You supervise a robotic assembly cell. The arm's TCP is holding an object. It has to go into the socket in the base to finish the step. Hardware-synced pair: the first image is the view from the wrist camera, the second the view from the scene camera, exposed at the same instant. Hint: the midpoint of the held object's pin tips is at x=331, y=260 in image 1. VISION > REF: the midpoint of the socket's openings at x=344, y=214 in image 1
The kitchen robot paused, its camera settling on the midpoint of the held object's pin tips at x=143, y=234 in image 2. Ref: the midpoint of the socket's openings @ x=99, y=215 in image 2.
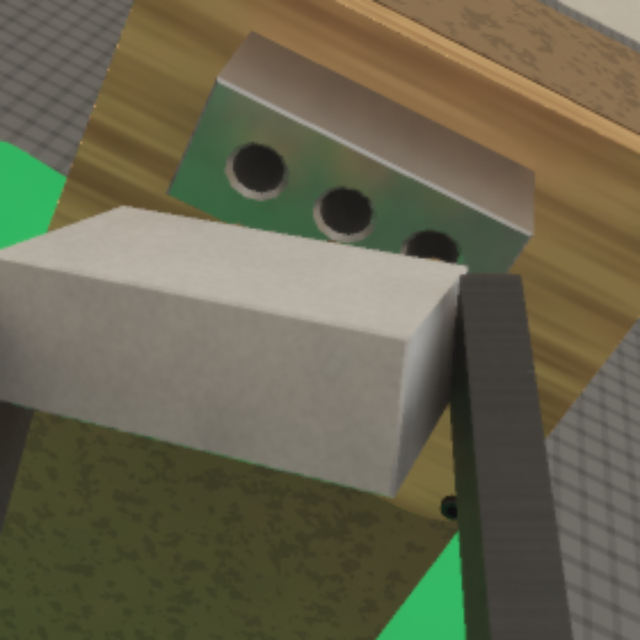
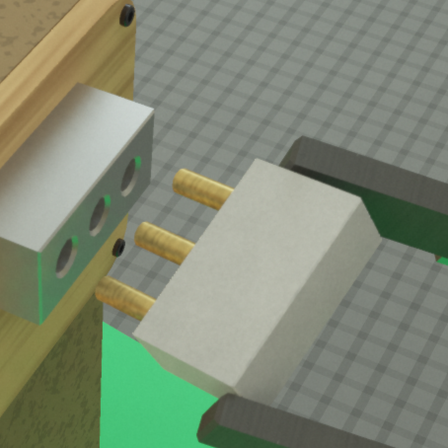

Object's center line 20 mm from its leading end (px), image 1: x=264, y=309
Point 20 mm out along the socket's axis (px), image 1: x=311, y=311
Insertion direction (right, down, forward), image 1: [0.15, -0.42, 0.89]
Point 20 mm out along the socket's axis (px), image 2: x=200, y=254
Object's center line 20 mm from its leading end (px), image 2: x=228, y=273
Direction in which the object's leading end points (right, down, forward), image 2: [-0.69, -0.37, 0.62]
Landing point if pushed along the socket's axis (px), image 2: x=100, y=217
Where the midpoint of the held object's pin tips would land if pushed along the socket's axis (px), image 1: x=344, y=221
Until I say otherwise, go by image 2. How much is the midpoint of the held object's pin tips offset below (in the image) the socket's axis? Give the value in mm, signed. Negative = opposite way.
0
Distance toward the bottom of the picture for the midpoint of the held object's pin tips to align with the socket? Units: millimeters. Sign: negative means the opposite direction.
0
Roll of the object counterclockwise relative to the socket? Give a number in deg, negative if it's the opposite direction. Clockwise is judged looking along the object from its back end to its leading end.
24
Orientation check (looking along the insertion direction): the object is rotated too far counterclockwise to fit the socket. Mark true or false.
True
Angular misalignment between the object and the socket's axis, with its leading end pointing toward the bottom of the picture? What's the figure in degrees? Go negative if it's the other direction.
-3
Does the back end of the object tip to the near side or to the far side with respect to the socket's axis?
Near side
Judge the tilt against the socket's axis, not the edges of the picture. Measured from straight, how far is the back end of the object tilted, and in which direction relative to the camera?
20°, toward the camera
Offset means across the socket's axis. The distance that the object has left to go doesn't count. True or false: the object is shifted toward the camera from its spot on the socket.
False
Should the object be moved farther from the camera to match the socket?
No
